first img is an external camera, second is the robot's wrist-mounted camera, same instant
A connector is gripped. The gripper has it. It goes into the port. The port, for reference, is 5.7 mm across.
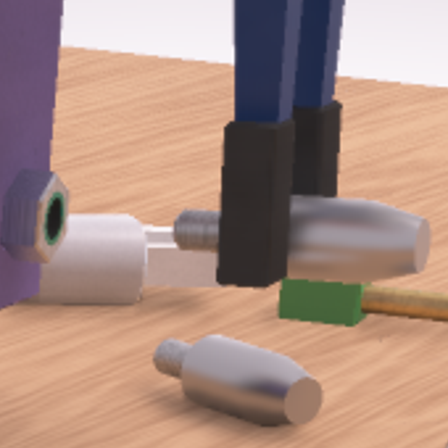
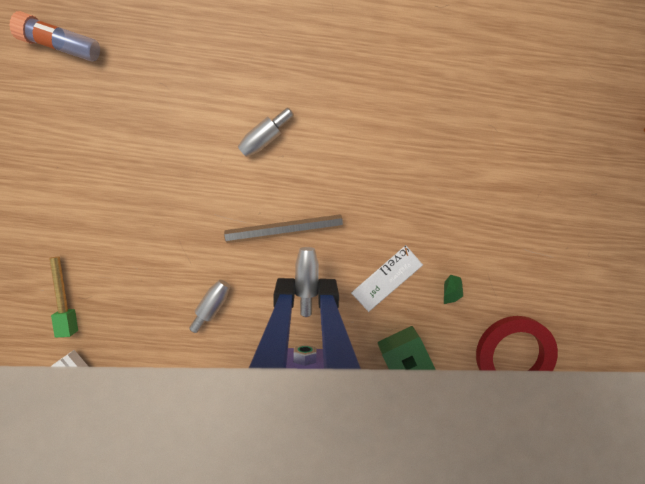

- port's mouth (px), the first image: (54, 218)
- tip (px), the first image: (177, 229)
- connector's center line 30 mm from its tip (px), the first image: (401, 244)
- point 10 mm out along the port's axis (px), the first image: (124, 227)
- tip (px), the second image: (306, 315)
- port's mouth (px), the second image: (305, 349)
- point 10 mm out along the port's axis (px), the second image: (305, 329)
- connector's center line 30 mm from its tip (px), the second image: (307, 254)
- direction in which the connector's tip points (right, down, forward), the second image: [-0.03, 0.98, 0.22]
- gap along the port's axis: 17 mm
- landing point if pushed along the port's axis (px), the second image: (305, 349)
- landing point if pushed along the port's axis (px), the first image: (54, 214)
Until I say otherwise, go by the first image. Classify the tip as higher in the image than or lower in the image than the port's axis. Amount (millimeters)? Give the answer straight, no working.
higher, 1 mm
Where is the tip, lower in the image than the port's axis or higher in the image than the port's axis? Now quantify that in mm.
higher, 1 mm
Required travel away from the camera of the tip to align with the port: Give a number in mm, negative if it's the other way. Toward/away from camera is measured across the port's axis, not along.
0
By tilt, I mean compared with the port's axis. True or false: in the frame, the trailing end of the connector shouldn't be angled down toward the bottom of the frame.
False
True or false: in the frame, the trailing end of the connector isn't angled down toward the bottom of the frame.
True
